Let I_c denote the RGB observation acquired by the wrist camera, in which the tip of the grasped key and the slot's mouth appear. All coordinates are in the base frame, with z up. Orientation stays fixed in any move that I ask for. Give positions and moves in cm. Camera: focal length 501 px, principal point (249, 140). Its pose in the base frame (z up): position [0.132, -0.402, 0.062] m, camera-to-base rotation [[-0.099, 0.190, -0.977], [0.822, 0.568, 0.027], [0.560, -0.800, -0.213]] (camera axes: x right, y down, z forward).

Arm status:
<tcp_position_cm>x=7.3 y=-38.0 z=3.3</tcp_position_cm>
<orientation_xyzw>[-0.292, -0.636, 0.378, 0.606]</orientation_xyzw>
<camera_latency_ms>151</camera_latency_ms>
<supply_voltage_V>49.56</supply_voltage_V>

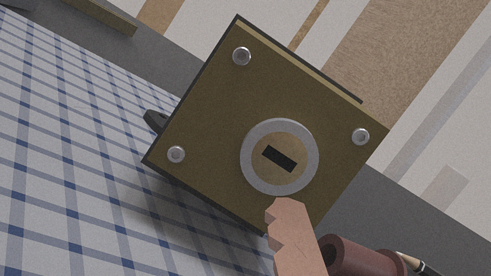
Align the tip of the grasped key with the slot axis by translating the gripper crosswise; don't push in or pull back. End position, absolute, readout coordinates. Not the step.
x=7.3 y=-38.0 z=3.5
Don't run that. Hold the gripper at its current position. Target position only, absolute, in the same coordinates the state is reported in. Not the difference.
x=7.3 y=-38.0 z=3.3
